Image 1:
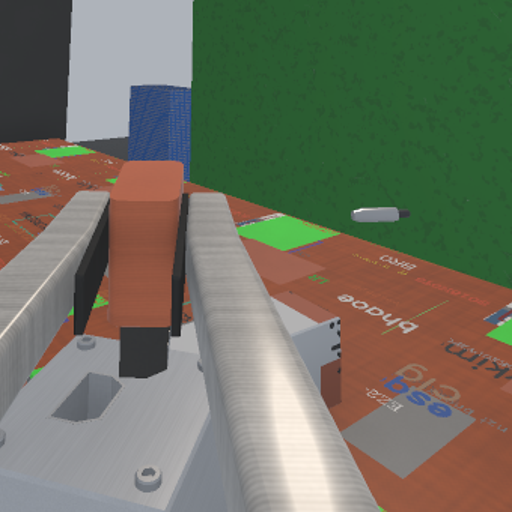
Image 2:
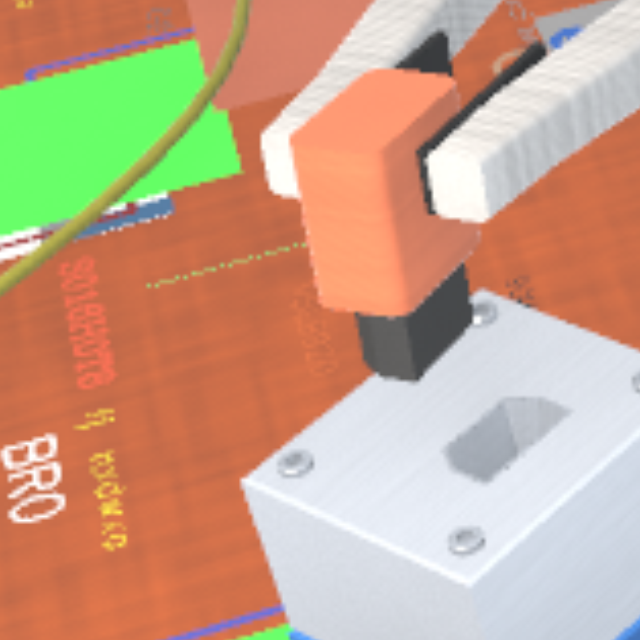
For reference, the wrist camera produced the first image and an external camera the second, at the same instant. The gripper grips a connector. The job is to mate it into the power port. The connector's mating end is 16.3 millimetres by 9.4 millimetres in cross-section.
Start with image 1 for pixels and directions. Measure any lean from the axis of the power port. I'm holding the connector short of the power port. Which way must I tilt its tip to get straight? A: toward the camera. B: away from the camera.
A
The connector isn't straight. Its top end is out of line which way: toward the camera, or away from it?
toward
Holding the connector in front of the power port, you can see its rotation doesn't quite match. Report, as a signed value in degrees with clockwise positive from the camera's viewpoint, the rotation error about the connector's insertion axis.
-16 degrees
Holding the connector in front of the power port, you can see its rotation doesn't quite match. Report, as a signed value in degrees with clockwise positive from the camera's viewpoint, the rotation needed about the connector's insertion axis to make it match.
+16 degrees
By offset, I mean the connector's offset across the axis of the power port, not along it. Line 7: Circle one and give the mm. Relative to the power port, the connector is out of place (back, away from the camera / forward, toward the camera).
Forward, toward the camera, 5 mm
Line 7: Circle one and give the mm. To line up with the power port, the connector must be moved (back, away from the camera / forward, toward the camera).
Back, away from the camera, 5 mm
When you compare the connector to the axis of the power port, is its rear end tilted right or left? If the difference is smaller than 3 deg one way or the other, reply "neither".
neither
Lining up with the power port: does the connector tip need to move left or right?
Left
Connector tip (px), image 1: (147, 351)
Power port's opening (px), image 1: (91, 397)
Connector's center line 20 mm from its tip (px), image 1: (148, 258)
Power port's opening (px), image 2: (501, 435)
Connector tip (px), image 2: (416, 348)
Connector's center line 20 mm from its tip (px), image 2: (393, 222)
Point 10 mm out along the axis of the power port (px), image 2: (486, 380)
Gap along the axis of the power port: 0.011 m
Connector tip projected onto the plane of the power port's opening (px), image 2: (433, 409)
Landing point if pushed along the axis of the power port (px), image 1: (145, 407)
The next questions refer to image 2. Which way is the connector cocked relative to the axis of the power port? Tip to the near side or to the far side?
Near side
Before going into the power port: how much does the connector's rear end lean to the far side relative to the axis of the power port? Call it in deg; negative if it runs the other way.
6
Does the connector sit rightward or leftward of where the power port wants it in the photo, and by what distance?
Leftward, 8 mm
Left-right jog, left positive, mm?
-8 mm
